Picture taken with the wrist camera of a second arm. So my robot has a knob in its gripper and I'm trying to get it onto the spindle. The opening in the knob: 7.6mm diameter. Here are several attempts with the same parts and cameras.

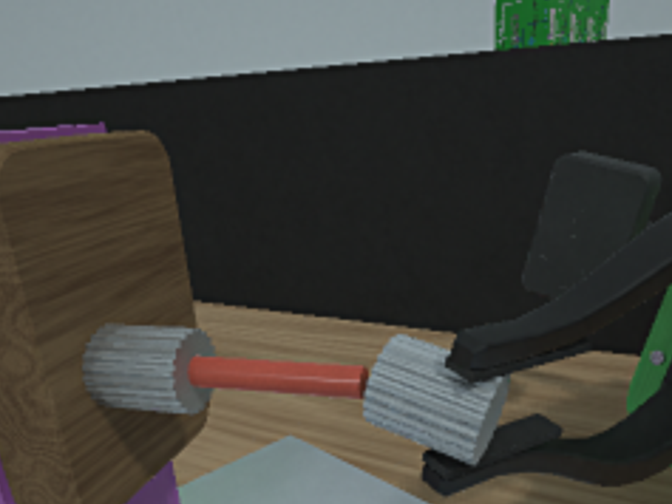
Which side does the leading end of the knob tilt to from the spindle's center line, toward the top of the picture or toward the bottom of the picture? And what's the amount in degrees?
up, 16 deg
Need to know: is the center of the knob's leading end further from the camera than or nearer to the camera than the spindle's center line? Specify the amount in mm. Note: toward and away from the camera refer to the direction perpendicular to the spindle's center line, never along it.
nearer, 0.5 mm
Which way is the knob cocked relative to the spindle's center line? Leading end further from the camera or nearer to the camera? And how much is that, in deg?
further, 5 deg
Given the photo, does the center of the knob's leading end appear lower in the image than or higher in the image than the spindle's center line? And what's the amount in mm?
higher, 1.2 mm

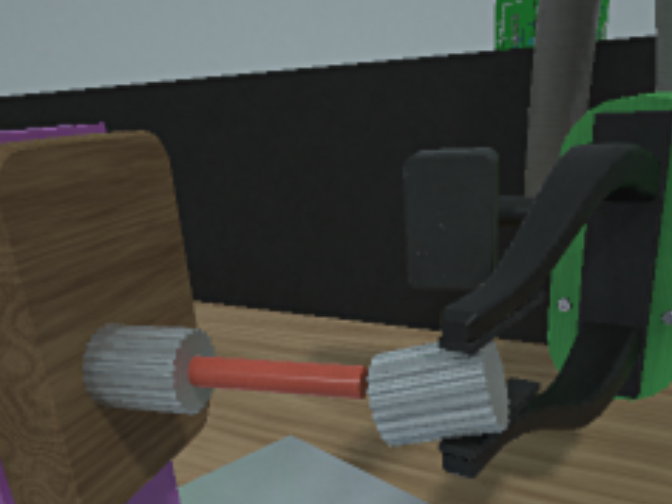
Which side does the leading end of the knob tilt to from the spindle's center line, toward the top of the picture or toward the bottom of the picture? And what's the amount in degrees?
down, 13 deg
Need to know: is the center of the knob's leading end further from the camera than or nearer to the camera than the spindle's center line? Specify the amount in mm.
further, 1.5 mm
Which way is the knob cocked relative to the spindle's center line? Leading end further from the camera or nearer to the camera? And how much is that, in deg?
further, 7 deg
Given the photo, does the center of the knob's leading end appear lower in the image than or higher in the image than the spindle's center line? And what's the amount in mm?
lower, 3.3 mm

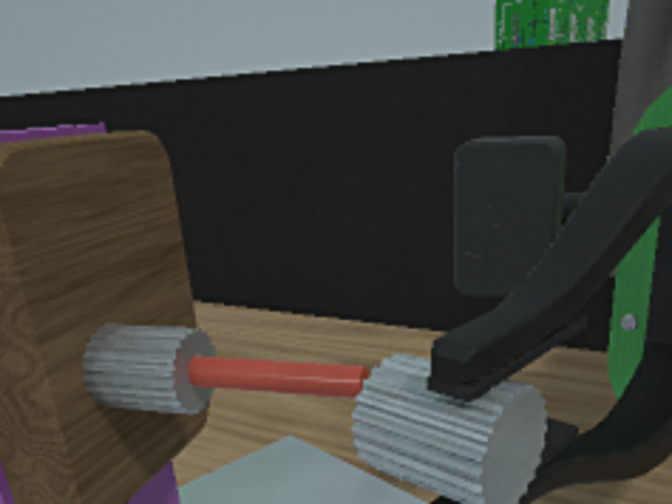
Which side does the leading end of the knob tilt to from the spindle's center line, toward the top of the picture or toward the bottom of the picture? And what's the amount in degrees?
up, 10 deg
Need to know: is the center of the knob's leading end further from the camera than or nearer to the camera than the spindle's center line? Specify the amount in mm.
nearer, 26.2 mm
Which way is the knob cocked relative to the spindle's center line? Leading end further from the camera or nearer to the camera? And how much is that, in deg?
further, 22 deg
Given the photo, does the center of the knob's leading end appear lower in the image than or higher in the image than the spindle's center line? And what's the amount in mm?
lower, 4.9 mm

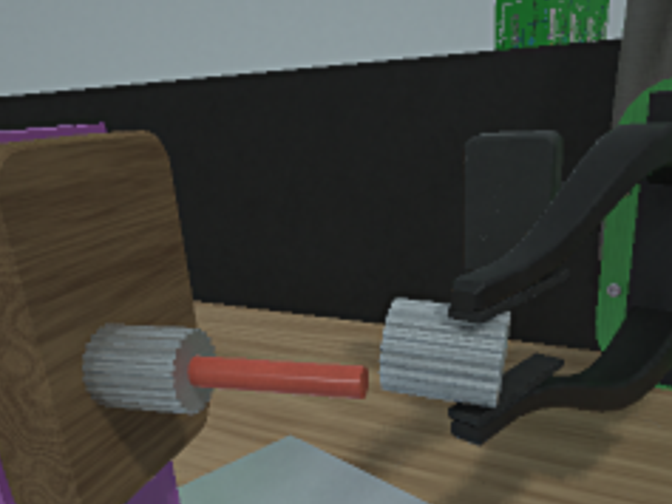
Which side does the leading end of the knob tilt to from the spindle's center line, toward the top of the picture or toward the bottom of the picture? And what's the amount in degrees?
up, 5 deg
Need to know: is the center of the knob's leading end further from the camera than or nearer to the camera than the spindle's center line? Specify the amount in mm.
further, 2.5 mm
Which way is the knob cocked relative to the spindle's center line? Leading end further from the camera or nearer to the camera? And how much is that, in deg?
nearer, 2 deg
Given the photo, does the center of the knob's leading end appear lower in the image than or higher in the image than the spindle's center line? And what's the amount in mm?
higher, 8.6 mm

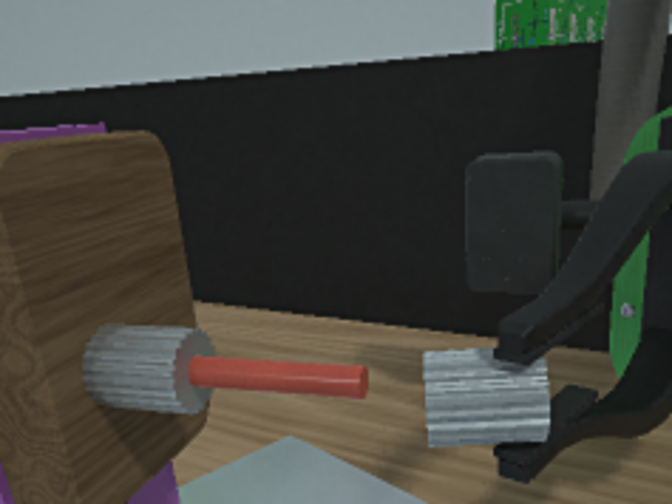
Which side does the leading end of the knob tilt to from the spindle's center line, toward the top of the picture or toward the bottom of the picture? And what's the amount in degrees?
down, 7 deg
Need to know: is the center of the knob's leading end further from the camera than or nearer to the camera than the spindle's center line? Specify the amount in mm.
further, 2.2 mm
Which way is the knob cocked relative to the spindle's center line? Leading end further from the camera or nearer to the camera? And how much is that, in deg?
nearer, 10 deg
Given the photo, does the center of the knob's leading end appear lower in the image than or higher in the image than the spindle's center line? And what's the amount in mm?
lower, 2.5 mm

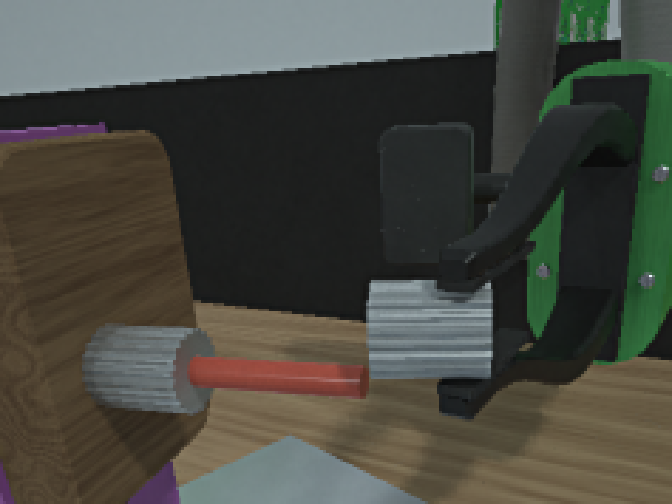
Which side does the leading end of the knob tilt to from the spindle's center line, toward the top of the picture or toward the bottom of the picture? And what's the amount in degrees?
down, 4 deg
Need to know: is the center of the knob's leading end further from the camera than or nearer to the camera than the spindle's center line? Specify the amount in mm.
nearer, 3.2 mm
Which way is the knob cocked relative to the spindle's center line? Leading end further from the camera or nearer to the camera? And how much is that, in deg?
nearer, 10 deg
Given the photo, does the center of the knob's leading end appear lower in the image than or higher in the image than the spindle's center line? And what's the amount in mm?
higher, 11.1 mm

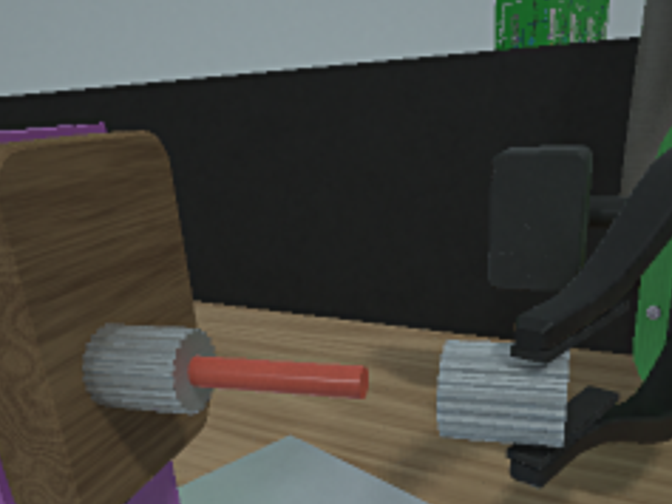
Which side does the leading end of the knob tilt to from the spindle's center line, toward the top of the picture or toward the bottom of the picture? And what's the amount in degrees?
0 deg
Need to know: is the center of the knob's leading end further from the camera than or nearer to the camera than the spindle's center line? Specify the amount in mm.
0.0 mm
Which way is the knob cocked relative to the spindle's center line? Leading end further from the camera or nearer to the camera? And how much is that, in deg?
0 deg
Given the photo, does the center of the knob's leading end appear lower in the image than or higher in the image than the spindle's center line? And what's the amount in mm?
0.0 mm

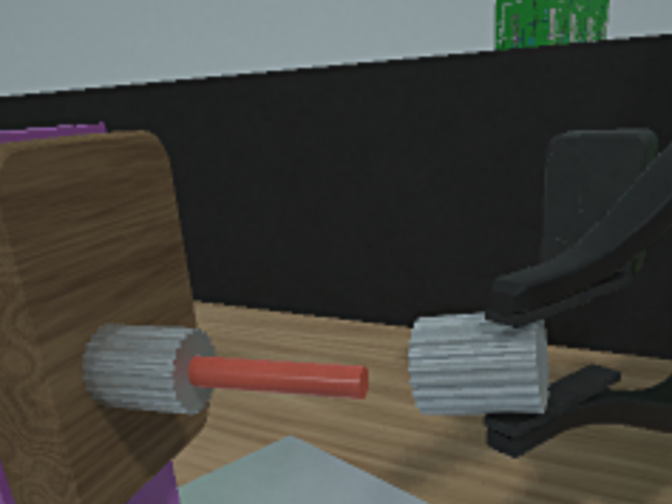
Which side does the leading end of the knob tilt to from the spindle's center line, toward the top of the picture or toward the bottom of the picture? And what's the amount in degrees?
down, 6 deg
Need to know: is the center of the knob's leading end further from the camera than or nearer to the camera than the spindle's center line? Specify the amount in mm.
nearer, 1.6 mm
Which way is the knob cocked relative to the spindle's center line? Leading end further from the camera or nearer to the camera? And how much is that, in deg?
further, 5 deg
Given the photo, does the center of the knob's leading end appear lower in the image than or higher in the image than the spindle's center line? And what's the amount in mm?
higher, 4.3 mm
